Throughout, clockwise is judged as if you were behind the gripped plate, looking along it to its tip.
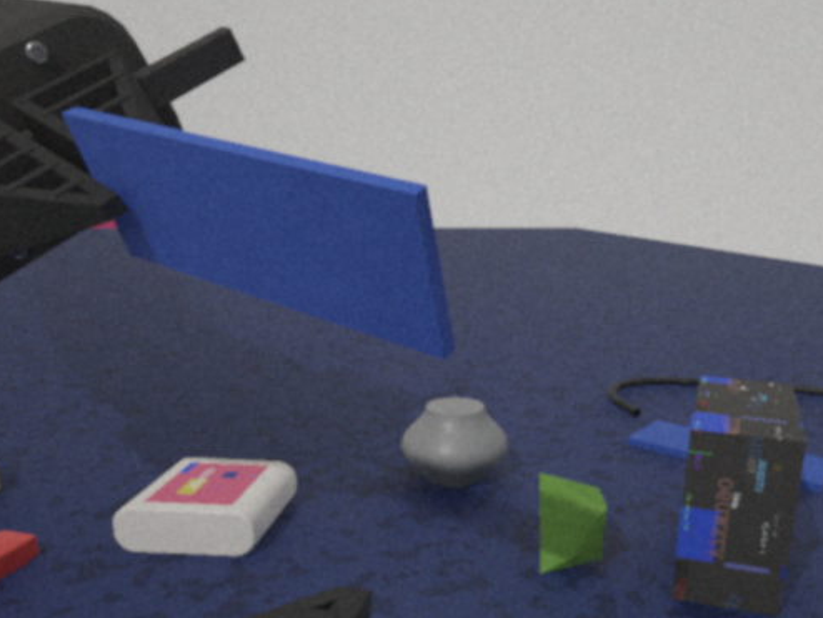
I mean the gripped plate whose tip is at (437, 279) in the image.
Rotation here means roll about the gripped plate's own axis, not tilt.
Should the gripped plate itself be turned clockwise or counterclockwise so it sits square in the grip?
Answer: clockwise
